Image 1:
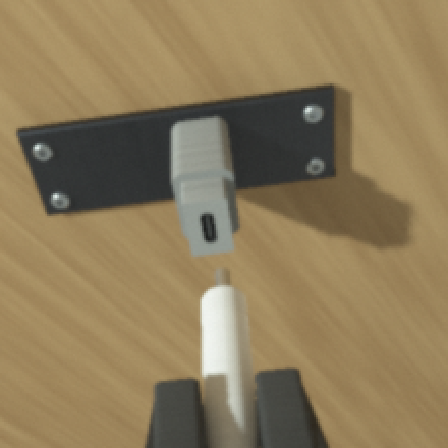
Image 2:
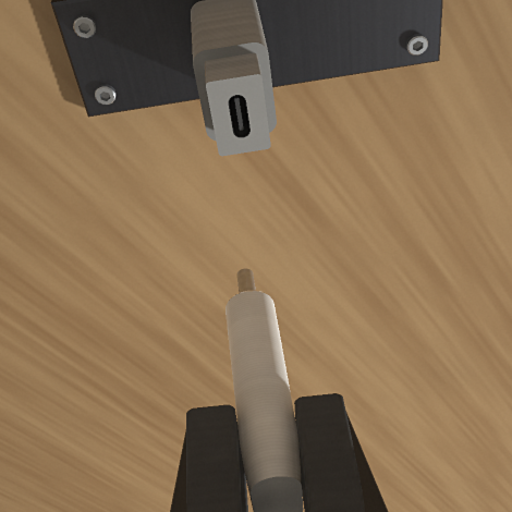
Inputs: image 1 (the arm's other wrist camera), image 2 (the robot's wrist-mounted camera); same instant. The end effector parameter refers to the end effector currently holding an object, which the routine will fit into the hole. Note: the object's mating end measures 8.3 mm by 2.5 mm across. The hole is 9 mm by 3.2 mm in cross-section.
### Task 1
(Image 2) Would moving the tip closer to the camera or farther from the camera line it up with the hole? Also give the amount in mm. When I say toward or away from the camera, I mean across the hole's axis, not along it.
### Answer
closer, 12.4 mm
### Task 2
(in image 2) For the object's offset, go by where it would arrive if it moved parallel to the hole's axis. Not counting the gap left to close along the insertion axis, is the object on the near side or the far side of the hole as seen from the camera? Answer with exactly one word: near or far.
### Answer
far
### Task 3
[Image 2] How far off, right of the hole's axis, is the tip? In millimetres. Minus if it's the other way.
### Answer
-2.5
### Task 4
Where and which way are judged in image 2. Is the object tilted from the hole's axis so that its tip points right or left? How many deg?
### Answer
left, 1°
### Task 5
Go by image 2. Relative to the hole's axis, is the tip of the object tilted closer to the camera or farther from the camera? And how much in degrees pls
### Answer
closer, 1°
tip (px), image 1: [223, 283]
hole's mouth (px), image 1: [208, 228]
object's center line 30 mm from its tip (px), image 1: [233, 442]
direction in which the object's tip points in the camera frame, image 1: [-0.02, -0.61, 0.80]
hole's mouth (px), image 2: [239, 116]
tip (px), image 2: [246, 286]
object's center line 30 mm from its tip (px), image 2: [271, 463]
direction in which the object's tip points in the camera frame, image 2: [-0.10, -0.65, 0.75]
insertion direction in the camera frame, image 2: [-0.08, -0.64, 0.77]
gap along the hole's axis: 29.5 mm
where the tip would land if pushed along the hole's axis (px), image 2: [233, 174]
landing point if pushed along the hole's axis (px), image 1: [214, 182]
